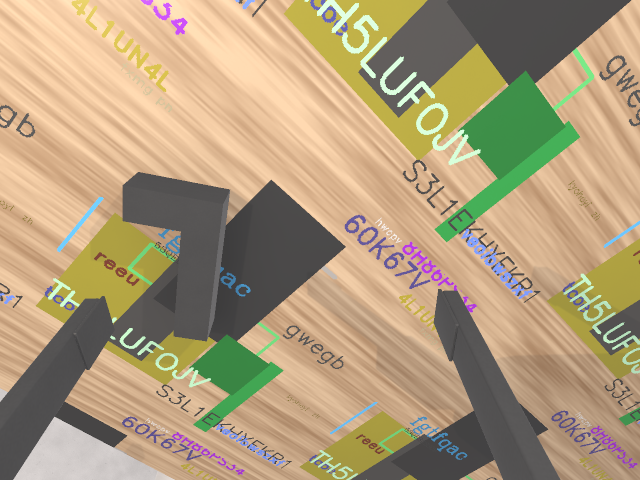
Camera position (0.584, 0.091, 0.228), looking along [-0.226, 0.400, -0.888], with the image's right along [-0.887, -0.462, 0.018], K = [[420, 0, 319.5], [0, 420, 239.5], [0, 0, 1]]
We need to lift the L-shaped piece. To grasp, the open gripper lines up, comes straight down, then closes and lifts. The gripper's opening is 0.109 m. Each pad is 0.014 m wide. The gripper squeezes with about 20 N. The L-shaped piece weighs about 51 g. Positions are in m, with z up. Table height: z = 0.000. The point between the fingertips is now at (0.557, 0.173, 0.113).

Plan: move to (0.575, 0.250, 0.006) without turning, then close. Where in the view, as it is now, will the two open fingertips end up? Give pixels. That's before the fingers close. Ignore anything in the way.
(121, 286) and (296, 282)

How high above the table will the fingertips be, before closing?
0.006 m

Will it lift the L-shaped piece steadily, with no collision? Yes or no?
Yes
